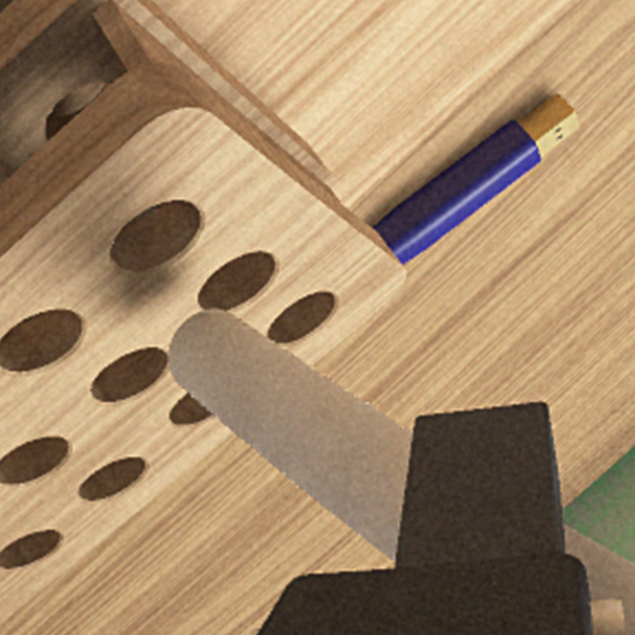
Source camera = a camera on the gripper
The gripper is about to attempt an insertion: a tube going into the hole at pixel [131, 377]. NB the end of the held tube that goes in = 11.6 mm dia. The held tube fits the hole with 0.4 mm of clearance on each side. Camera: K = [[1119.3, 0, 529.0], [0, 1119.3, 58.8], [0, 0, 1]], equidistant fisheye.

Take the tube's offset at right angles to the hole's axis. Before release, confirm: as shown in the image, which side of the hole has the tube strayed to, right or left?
Right
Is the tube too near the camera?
Yes
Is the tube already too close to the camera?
Yes
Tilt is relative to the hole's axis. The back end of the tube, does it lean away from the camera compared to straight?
No
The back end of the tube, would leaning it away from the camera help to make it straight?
Yes
